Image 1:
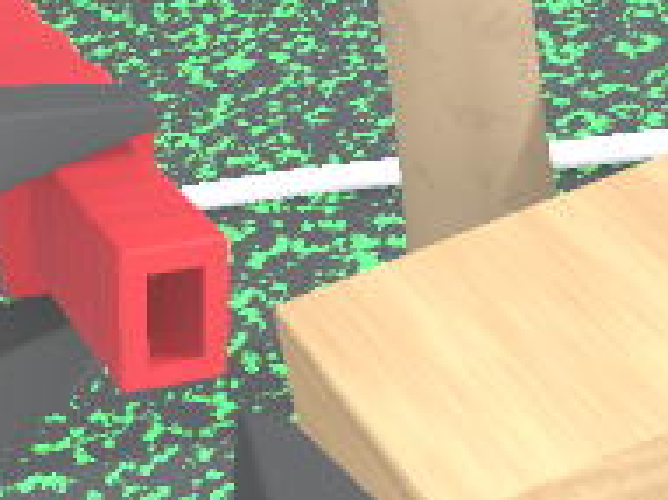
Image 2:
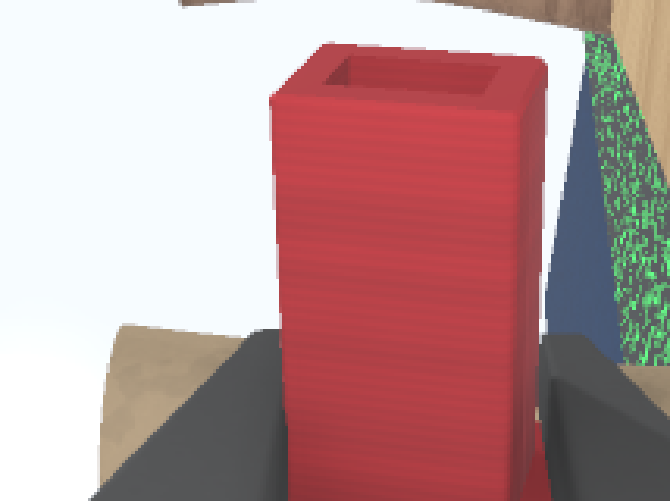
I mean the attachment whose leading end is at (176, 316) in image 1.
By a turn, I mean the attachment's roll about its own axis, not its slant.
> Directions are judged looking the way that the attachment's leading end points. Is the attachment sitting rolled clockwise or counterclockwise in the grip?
counterclockwise
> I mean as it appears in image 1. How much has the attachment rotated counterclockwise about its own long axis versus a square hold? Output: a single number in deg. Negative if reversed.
-14
